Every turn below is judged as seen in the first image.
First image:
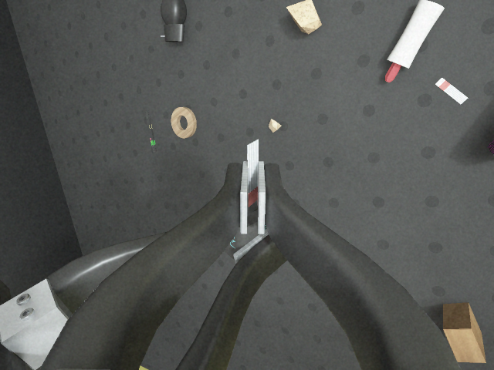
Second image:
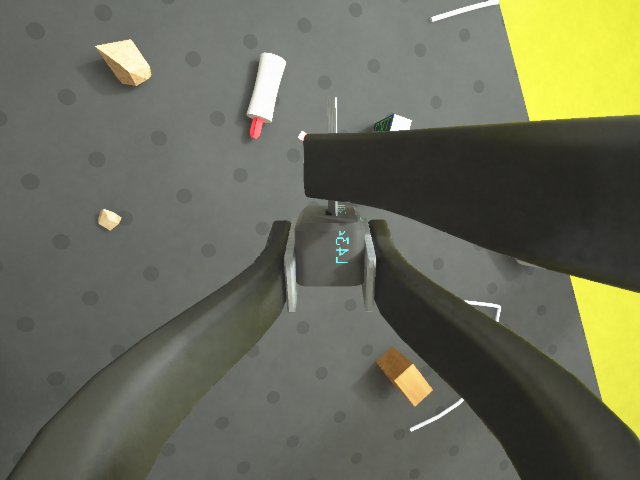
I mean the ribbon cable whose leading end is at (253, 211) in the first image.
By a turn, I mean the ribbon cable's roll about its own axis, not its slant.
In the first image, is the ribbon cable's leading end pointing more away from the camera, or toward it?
Away
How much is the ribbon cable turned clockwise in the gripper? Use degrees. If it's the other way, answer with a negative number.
31
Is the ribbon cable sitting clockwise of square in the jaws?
Yes
